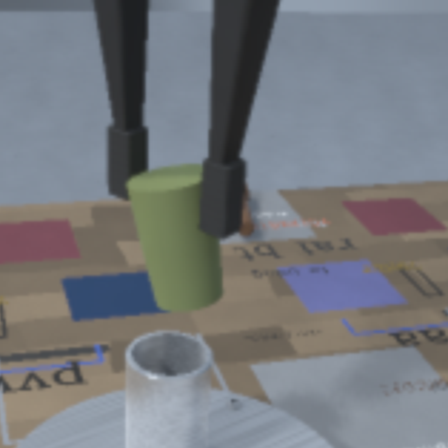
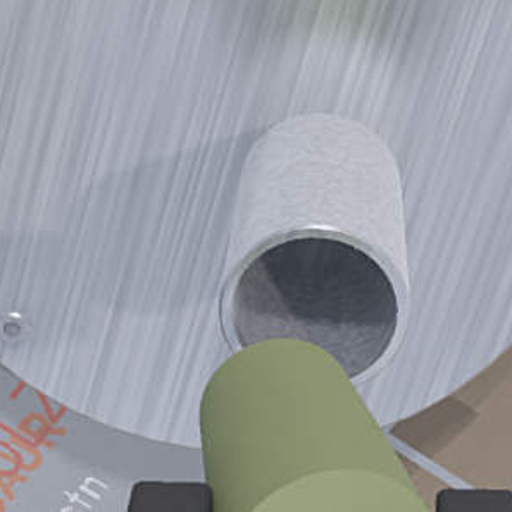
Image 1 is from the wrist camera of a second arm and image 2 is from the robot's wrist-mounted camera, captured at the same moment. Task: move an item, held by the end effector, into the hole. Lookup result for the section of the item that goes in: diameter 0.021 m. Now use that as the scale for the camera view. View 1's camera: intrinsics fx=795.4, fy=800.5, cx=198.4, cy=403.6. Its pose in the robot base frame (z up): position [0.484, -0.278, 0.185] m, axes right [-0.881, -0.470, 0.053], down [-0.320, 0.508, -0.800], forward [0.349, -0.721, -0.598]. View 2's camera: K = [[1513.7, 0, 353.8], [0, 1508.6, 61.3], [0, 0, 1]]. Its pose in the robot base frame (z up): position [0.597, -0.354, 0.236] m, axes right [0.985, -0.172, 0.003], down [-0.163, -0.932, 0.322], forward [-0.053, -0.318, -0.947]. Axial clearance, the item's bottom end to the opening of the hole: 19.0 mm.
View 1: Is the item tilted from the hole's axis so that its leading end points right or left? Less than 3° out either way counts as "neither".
right
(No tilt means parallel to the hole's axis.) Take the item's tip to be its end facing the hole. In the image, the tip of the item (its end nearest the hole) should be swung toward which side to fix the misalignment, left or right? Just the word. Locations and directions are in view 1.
left
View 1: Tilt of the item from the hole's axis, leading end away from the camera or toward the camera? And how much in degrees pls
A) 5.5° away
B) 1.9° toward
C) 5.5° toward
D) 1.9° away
C
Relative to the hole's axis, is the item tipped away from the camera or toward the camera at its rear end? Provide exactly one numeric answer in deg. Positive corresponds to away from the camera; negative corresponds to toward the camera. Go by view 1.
5.5
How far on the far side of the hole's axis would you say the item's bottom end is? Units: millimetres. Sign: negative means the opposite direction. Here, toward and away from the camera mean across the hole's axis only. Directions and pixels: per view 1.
-0.4
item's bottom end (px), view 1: [189, 297]
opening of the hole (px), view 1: [169, 353]
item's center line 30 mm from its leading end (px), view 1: [171, 188]
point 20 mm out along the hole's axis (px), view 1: [171, 292]
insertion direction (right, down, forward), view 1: [-0.05, 0.80, 0.60]
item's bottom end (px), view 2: [276, 409]
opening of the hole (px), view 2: [314, 312]
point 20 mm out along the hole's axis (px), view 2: [310, 393]
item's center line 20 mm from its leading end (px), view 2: [308, 499]
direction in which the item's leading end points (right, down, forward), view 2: [-0.22, -0.27, 0.94]
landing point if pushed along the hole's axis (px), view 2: [283, 331]
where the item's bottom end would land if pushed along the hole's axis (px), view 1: [186, 355]
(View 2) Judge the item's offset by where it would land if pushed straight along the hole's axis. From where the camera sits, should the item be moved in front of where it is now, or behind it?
in front
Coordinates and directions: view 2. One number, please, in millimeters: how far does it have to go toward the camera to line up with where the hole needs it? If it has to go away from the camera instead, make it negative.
+3.1 mm
